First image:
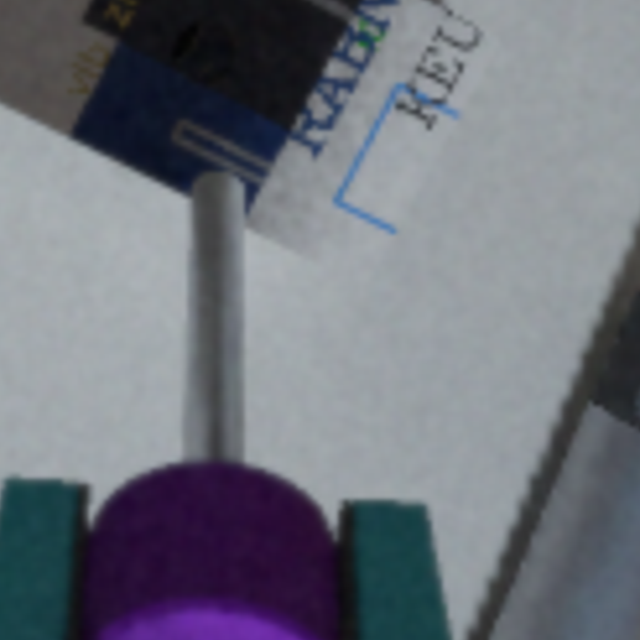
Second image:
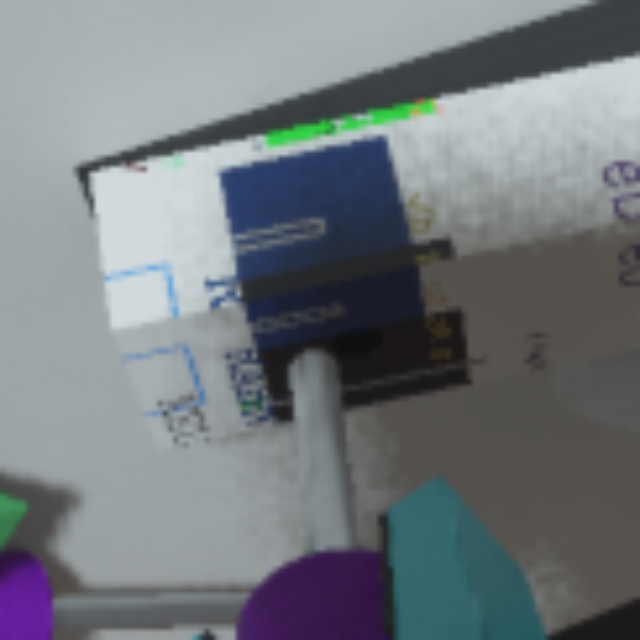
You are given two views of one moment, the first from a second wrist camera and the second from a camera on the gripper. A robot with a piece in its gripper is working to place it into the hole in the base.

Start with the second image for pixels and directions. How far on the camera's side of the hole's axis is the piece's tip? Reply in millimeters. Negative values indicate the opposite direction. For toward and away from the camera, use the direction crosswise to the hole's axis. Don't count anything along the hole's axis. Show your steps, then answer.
The second image: tip at (314, 370), hole at (357, 342)
The first image: tip at (217, 192), hole at (205, 53)
Let g be the gap along the axis, d the offset away from the second image's camera, and s the offset to the right in the second image
s ≈ -4.3 mm
In the second image it looks 1.6 mm out along the axis: 0.86 g + 0.52 d + 0.01 s = 1.6
In the first image it looks 8.5 mm across the axis (down is positive): -1.0 d + 0.07 s = 8.5
Solving: g = 7.2 mm, d = -8.8 mm
Answer: 8.8

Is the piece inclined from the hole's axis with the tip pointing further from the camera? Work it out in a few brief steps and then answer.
If it were straight, the piece would be seen about 59° from end-on
It's seen about 31° from end-on
Its rear end leans 59 - 31 = 28° nearer to the camera, so its tip points further from the camera
Answer: yes

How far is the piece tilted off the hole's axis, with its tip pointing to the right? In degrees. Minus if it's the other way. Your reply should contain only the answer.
2

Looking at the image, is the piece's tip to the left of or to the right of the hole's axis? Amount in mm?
left, 4.3 mm

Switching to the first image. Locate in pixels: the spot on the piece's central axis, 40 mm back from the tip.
(209, 588)

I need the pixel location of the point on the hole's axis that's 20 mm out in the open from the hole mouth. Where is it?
(261, 88)

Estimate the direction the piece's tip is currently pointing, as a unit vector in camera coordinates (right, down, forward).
[0.05, -0.59, 0.80]

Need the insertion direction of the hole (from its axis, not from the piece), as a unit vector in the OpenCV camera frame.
[-0.16, -0.18, 0.97]

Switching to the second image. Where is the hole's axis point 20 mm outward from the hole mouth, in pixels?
(399, 535)

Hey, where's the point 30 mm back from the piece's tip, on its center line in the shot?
(337, 578)

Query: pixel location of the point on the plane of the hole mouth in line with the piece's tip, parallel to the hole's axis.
(300, 302)

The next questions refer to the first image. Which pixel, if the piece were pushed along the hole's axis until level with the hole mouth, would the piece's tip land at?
(199, 175)
